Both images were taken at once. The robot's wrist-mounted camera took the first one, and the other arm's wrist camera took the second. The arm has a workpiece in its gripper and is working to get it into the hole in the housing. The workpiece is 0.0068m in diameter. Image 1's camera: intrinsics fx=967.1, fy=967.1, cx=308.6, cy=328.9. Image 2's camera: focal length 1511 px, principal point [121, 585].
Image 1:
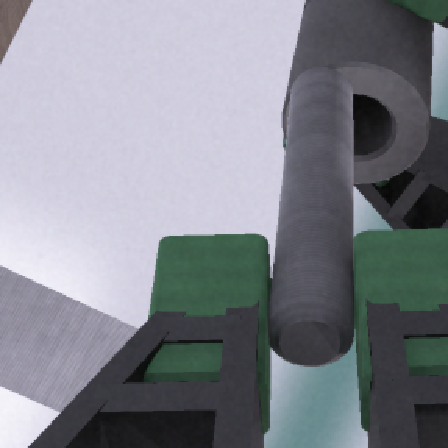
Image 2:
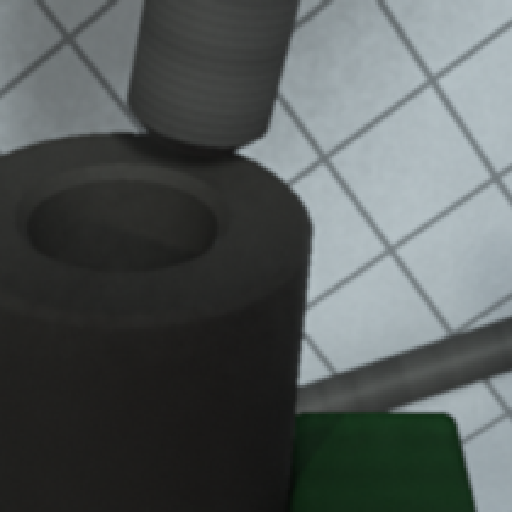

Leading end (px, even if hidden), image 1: [322, 91]
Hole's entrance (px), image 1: [354, 128]
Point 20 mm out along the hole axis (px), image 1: [339, 249]
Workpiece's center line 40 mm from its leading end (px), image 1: [310, 327]
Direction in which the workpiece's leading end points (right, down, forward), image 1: [0.03, -0.65, 0.76]
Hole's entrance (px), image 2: [122, 215]
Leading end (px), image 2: [193, 132]
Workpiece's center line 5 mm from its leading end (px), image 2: [215, 28]
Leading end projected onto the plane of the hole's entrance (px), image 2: [192, 154]
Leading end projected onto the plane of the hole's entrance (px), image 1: [323, 85]
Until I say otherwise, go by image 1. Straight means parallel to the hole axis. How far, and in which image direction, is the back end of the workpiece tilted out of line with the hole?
3° to the right
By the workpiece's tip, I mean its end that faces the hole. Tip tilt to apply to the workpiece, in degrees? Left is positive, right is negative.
-3°
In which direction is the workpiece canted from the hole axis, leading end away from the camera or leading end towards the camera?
Away
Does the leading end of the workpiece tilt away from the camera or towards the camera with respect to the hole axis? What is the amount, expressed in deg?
Away, 9°
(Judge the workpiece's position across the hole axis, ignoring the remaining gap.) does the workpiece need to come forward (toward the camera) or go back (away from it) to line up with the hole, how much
back, 5 mm
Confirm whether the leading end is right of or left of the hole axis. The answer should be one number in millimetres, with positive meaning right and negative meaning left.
-4
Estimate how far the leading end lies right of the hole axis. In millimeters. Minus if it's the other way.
-4
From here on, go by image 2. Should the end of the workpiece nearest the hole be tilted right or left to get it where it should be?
right
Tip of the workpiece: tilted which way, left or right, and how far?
9° to the left
